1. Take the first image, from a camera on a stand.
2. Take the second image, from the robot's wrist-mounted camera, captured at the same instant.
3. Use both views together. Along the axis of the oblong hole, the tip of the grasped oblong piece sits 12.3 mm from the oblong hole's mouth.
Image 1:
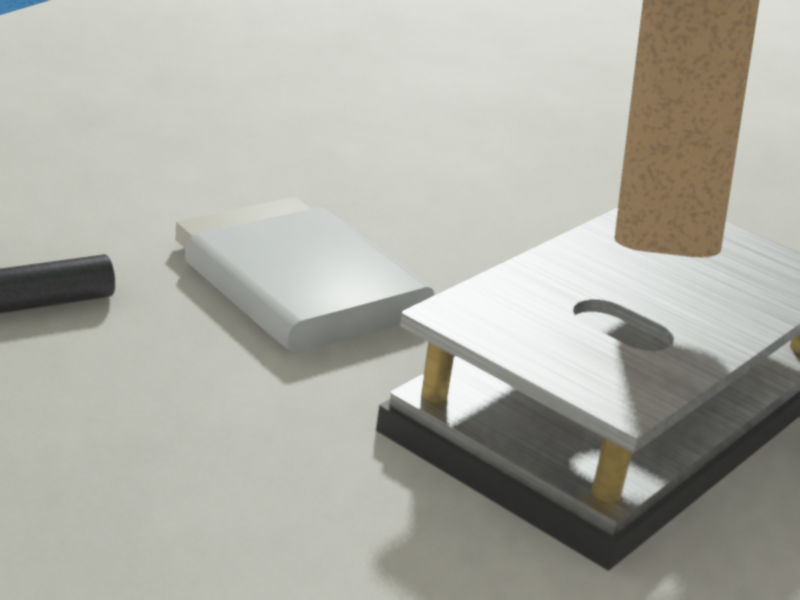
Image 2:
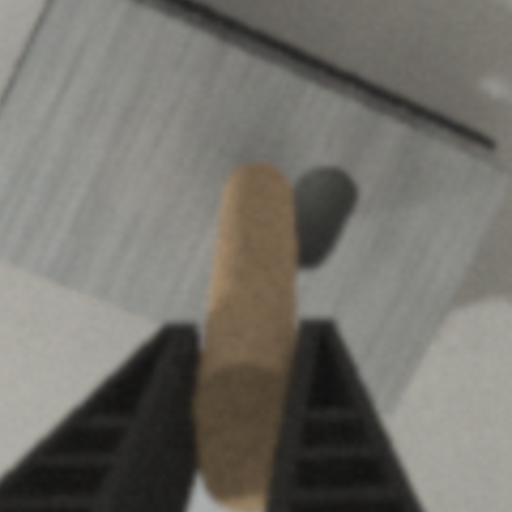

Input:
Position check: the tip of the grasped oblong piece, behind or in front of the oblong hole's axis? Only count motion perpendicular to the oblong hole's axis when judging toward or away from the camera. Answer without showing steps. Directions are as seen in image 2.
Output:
In front

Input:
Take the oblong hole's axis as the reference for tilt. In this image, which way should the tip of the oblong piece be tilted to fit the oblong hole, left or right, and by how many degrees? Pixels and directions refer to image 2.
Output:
Left, 6 degrees

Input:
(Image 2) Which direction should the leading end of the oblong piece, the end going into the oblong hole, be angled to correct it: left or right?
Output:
left

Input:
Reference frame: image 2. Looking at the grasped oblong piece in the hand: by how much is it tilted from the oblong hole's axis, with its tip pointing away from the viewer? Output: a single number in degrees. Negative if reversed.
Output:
-4

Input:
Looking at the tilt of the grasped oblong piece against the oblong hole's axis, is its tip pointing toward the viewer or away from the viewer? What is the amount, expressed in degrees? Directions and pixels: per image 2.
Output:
4° toward

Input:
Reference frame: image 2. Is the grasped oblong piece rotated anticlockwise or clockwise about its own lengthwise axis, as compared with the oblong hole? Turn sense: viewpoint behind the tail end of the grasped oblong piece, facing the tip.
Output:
Anticlockwise

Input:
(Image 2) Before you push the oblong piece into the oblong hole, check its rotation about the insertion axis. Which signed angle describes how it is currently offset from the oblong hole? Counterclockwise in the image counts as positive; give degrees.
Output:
+30°
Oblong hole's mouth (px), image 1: (622, 324)
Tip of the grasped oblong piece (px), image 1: (667, 243)
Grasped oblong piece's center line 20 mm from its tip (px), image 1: (682, 134)
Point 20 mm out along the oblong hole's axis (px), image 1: (646, 222)
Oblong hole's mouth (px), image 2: (314, 218)
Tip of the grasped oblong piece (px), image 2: (259, 218)
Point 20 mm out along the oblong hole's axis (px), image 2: (328, 258)
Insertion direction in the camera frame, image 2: [-0.16, -0.17, 0.97]
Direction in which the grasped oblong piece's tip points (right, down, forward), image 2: [-0.07, -0.26, 0.96]
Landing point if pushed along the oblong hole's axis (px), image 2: (255, 196)
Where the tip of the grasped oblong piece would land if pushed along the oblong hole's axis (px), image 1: (652, 303)

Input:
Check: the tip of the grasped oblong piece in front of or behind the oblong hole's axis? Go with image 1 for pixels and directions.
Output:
Behind

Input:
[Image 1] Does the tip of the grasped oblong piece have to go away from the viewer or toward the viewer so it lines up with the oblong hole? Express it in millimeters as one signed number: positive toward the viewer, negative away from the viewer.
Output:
9.9
